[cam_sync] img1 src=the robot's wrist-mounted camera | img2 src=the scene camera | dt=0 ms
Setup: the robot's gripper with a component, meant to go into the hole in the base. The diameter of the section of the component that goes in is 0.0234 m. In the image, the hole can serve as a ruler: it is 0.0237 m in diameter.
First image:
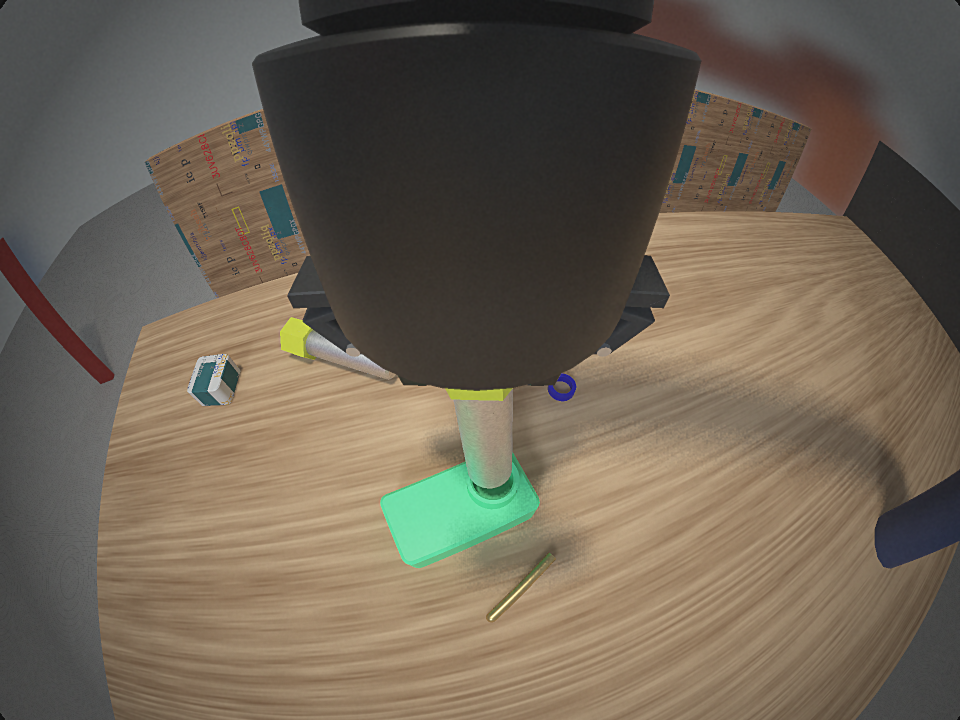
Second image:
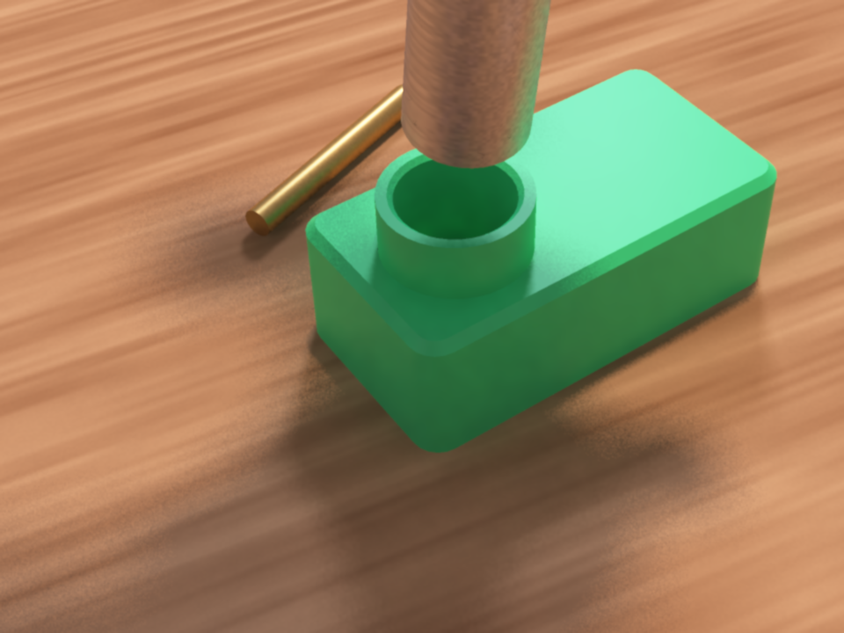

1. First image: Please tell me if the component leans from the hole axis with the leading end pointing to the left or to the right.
Right

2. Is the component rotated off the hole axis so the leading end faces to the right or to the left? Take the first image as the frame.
Right

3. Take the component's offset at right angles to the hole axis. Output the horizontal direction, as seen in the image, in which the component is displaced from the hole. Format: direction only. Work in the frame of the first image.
left

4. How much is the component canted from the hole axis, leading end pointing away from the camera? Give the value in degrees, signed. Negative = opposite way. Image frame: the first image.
-7

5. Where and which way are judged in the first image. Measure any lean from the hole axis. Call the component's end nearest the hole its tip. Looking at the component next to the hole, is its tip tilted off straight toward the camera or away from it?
Its tip is tilted off toward the camera.
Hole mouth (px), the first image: (492, 478)
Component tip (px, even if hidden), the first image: (489, 469)
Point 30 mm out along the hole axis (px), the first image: (494, 460)
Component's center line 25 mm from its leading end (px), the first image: (487, 446)
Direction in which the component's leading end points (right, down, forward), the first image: [0.06, 0.69, 0.72]
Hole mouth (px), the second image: (455, 192)
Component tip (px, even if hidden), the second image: (465, 127)
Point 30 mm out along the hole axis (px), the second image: (453, 60)
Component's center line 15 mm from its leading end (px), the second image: (471, 66)
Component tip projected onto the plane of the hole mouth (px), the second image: (466, 191)
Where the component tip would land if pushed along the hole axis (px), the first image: (489, 478)
